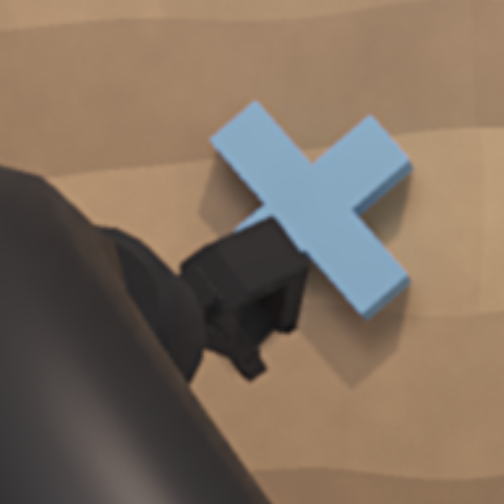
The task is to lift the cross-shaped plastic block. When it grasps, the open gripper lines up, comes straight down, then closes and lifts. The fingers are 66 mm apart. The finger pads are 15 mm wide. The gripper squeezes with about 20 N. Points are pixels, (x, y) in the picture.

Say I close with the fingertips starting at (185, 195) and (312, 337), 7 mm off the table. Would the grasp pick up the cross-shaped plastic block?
Yes
